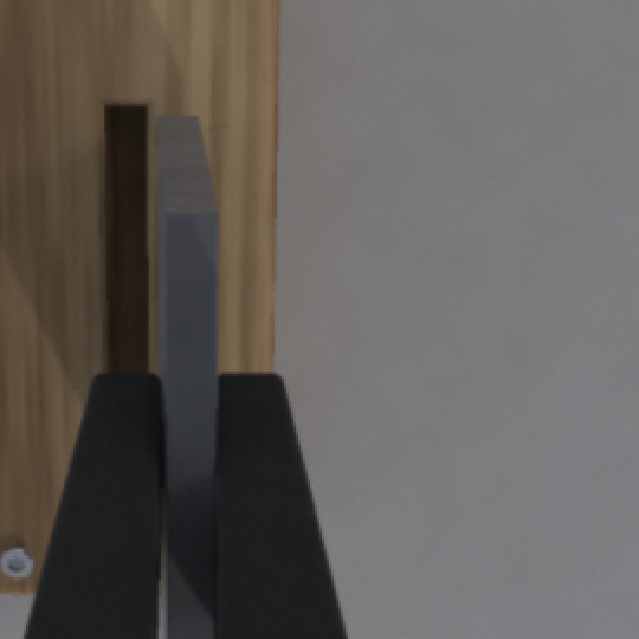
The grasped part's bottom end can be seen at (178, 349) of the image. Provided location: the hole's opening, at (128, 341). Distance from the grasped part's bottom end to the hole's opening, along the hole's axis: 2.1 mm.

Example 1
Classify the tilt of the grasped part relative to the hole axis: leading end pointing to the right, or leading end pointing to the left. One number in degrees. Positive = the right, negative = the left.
-2
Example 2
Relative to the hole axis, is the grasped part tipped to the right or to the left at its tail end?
Right
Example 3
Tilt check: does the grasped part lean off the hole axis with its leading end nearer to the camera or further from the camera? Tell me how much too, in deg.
Nearer, 1°
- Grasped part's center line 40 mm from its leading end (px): (189, 480)
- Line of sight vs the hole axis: 18°
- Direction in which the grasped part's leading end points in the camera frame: [-0.03, -0.31, 0.95]
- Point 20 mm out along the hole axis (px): (121, 396)
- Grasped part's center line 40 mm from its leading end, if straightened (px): (174, 474)
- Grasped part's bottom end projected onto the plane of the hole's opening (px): (178, 344)
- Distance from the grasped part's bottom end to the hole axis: 6.3 mm
